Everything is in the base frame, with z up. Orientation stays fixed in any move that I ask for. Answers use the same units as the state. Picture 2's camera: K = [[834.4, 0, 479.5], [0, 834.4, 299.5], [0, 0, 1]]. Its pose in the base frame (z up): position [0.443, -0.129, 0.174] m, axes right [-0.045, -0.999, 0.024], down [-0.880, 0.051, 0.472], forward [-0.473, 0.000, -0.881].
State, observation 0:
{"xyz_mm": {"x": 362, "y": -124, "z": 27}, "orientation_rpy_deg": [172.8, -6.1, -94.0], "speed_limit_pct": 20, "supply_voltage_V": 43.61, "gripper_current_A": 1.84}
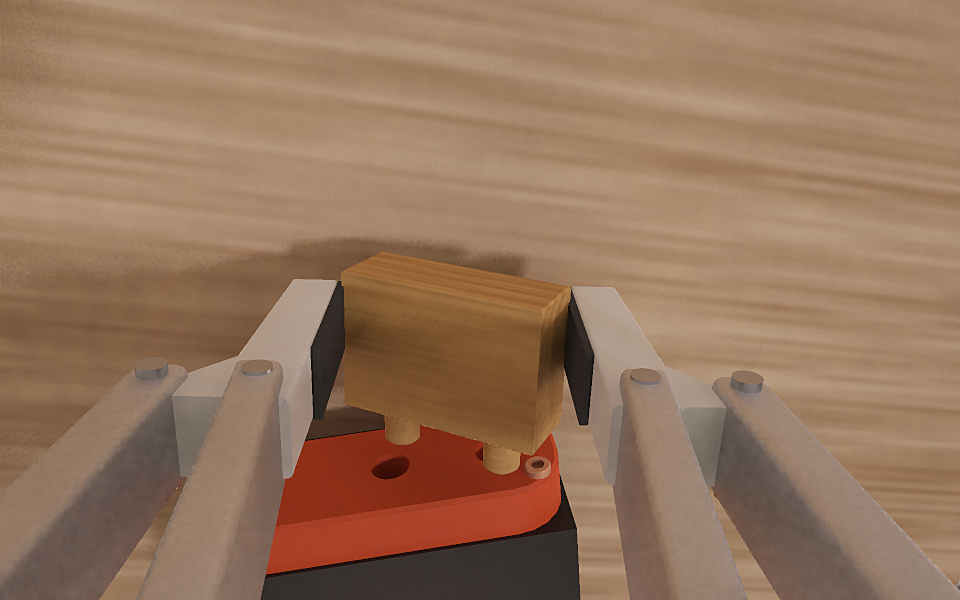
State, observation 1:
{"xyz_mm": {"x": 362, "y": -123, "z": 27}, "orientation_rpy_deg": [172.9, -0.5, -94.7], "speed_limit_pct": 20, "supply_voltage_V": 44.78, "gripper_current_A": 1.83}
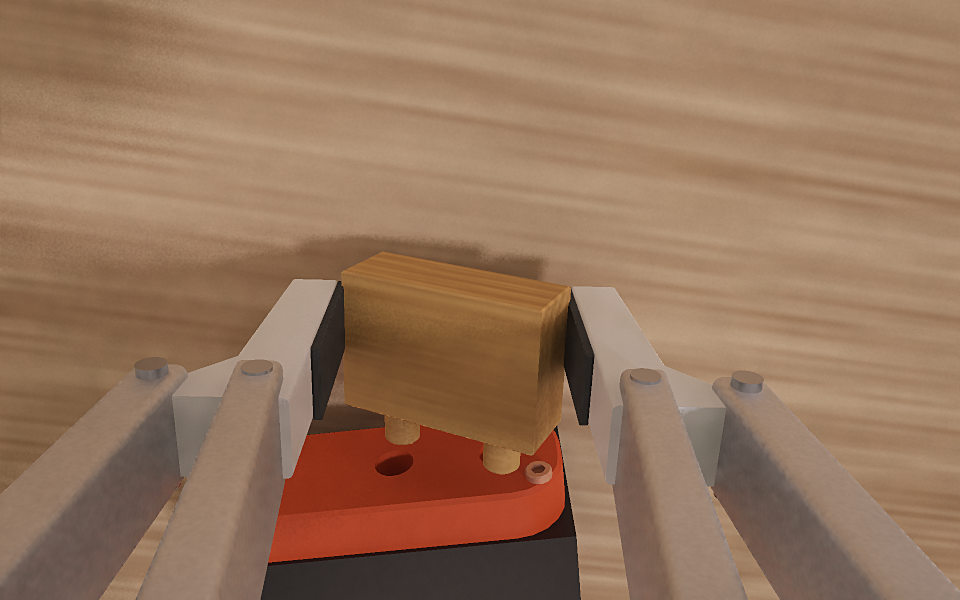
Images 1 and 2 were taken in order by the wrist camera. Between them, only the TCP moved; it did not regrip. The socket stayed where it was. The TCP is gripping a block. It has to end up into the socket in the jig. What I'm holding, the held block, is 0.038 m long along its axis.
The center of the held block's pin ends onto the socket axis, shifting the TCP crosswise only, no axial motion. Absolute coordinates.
{"x": 362, "y": -121, "z": 20}
